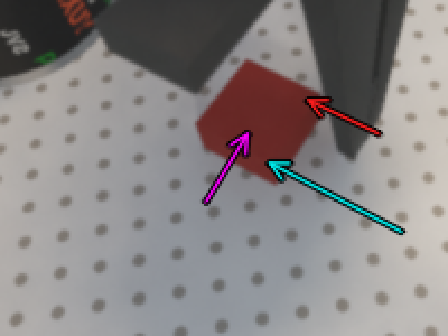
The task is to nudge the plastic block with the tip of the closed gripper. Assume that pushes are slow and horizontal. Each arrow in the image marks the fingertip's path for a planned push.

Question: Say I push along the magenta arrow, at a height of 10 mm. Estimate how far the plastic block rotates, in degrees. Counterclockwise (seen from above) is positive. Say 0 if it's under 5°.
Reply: 0
